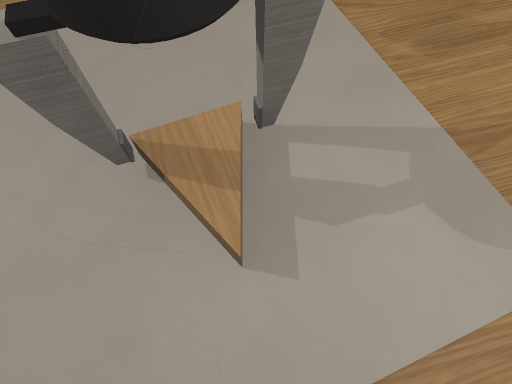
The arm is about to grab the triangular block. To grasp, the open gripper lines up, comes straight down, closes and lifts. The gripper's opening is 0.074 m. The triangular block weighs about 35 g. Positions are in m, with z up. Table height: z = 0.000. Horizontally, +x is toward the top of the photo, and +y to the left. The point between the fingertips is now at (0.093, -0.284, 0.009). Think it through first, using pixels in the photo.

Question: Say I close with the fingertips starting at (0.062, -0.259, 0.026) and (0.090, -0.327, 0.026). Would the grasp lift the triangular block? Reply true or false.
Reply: Open fingertips: (134, 169) and (270, 124)
Their height above the table: 0.026 m
Way in: clear.
Between the pads: nothing. They close 0.007 m short of it.
Answer: false
